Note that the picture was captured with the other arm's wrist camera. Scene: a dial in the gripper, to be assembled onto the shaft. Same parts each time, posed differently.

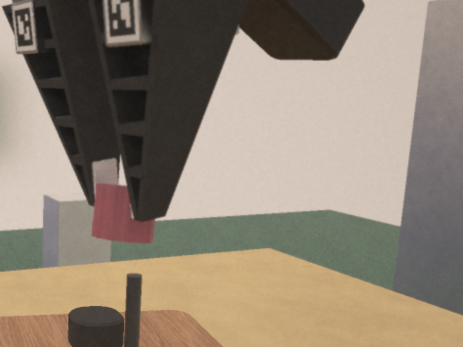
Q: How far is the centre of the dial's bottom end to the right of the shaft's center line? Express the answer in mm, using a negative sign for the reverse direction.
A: -4.7
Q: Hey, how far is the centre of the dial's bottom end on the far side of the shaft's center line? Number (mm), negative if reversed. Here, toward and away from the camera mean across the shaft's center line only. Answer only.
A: -3.0
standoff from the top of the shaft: 13.0 mm

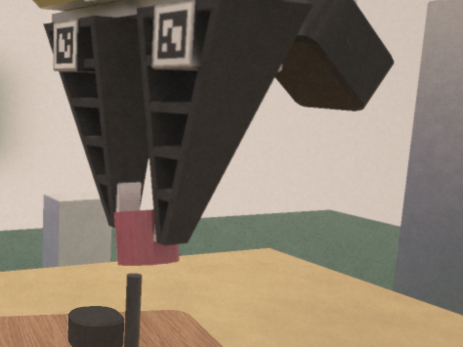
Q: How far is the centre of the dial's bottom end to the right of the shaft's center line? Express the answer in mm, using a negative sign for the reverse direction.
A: 4.5
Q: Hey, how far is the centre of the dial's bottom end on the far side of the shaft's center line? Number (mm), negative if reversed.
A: -2.9
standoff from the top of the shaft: 5.4 mm

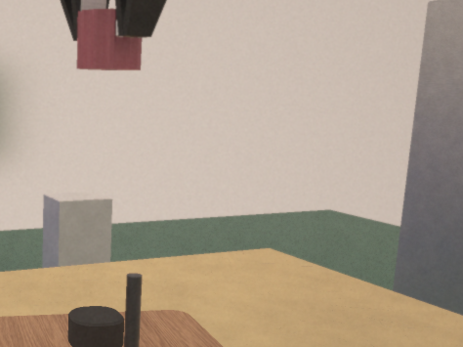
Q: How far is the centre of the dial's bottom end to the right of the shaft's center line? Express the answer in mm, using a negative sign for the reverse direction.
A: -11.0
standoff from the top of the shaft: 67.6 mm

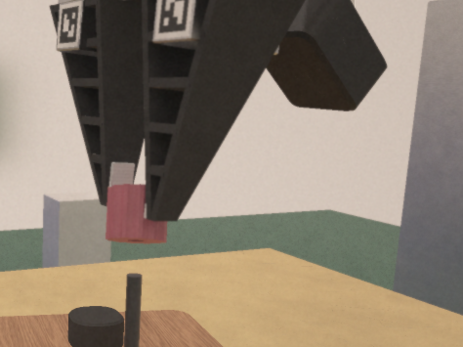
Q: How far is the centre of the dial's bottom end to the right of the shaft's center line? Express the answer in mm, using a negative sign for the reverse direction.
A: 0.0
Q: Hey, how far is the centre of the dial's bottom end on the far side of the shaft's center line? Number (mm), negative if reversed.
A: 0.0
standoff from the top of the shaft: 11.9 mm

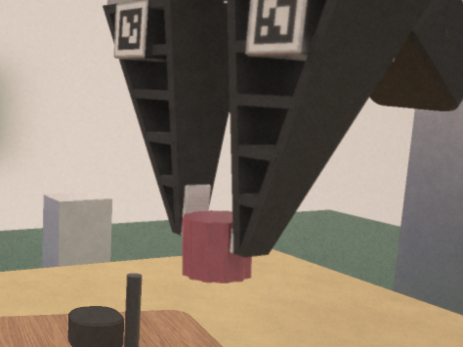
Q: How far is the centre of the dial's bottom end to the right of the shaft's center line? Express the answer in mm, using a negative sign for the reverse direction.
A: 25.6
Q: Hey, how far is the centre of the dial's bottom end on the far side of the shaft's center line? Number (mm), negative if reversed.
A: -20.9
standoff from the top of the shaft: 8.0 mm

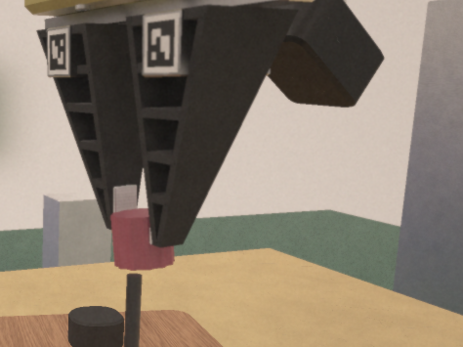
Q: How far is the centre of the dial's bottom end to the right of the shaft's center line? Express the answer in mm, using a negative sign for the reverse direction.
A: 3.2
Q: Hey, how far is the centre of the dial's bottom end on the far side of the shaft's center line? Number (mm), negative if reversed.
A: 2.4
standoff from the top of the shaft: 3.6 mm

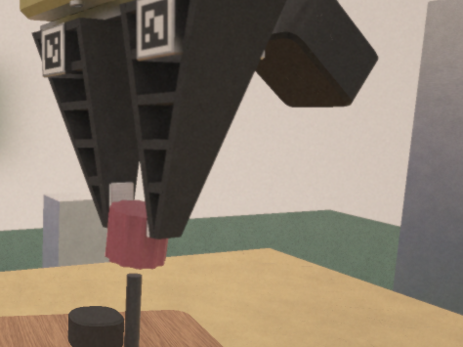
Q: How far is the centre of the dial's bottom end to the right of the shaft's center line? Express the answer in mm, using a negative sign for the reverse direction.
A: 0.0
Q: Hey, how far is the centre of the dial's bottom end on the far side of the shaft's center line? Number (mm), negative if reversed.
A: 0.0
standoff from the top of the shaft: 5.9 mm

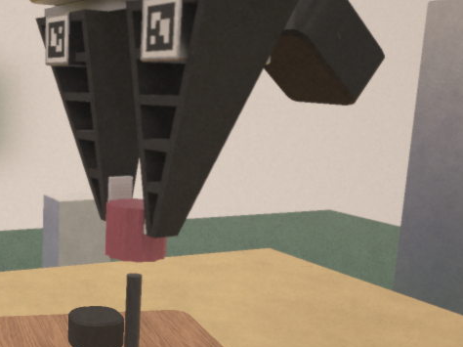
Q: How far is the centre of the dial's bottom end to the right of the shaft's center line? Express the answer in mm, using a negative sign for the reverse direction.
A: 0.0
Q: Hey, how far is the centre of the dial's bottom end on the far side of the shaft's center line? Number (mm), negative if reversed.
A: 0.0
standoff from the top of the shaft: 7.1 mm
